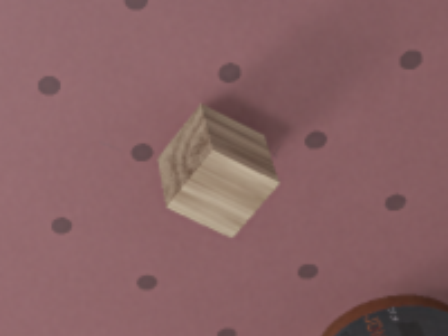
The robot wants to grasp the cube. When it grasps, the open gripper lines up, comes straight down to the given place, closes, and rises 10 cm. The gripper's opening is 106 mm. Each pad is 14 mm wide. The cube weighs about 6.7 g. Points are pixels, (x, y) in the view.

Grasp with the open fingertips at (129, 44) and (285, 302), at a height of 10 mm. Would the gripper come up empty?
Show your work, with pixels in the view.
Way in: clear.
The fingers overlap it by 12 mm from their tips.
Width at the pads: 30 mm
Once gripped, the pads press on it head-on.
Weight: about 6.7 g
Center of mass: (216, 170), 3 mm horizontally from the middle of where it's gripped
The pads can hold that.
Answer: No
